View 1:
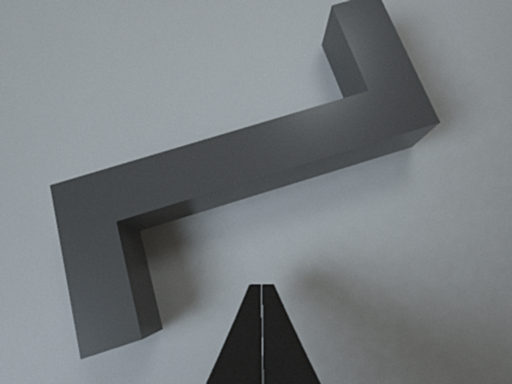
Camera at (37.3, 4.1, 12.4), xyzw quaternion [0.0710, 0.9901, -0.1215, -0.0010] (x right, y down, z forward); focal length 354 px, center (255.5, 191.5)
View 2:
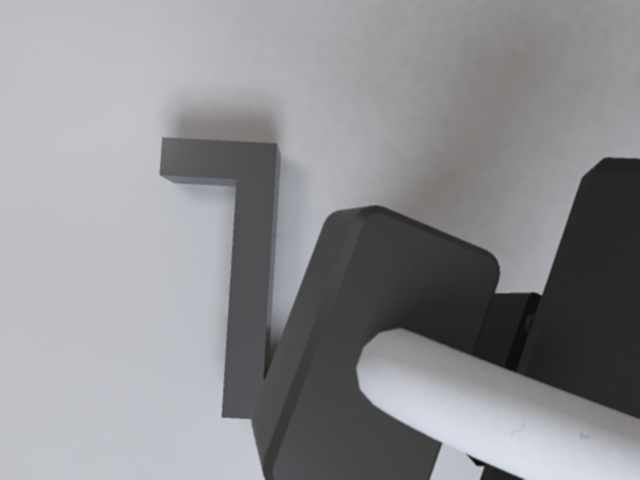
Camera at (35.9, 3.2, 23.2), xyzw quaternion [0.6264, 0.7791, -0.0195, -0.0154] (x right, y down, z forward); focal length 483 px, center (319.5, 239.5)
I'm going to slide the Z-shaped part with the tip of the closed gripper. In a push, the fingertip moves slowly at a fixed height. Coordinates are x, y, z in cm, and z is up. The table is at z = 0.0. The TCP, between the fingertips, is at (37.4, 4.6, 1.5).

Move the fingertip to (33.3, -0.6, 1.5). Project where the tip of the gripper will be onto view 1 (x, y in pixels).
(361, 116)

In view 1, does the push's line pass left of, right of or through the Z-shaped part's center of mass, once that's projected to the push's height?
Right of it

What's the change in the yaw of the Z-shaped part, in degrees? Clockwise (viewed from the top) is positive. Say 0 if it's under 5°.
-10

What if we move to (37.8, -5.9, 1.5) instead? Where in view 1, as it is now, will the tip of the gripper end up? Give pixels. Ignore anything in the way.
(209, 2)
